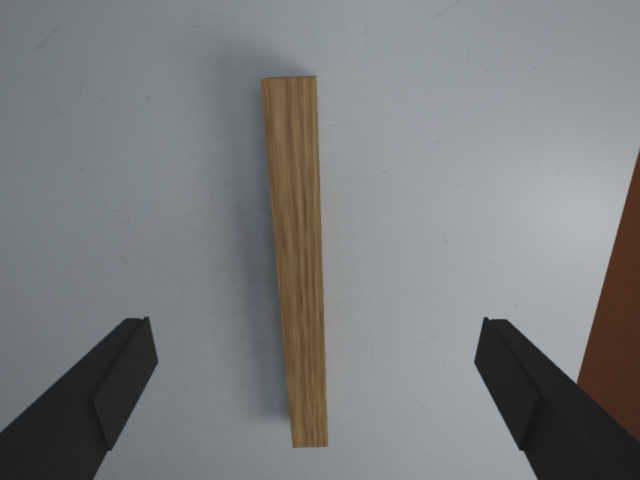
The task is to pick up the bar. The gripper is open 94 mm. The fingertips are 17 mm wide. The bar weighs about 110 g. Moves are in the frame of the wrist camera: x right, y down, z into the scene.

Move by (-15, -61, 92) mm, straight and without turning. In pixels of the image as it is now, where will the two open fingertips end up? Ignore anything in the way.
(200, 178) and (378, 179)

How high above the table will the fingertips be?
27 mm

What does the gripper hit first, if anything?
Nothing
